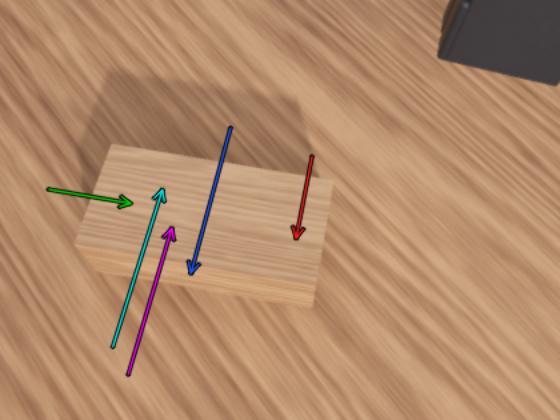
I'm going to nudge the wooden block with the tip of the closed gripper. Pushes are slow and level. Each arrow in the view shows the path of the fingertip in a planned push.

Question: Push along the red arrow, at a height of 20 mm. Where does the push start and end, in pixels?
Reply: From (312, 156) to (296, 238)

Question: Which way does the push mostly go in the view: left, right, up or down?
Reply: down

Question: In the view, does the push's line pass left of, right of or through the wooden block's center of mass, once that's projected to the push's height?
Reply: Right of it

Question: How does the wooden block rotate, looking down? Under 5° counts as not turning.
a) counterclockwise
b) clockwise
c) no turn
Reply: b
